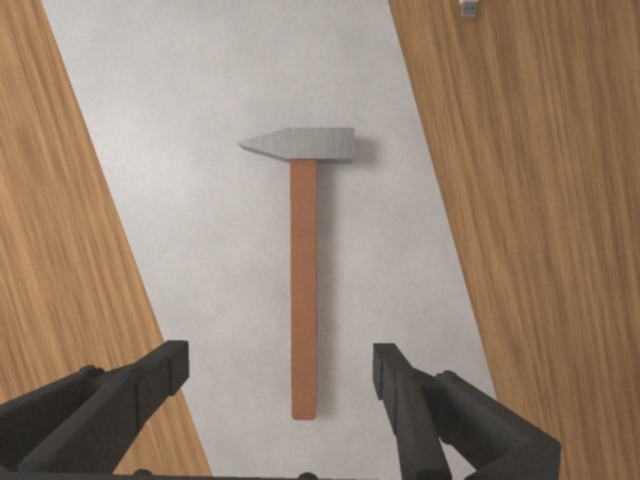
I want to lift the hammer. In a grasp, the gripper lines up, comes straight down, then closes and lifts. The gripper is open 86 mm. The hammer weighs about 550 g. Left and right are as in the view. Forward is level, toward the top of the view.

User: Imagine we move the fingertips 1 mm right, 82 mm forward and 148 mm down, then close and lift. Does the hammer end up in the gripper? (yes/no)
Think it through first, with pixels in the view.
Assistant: Open fingertips: (258, 200) and (348, 200)
Their height above the table: 14 mm
Way in: clear.
The fingers overlap it by 7 mm from their tips.
Width at the pads: 24 mm
Once gripped, the pads press on it head-on.
Weight: about 550 g
Center of mass: (307, 167), 31 mm horizontally from the middle of where it's gripped
The pads can hold that.
Answer: yes
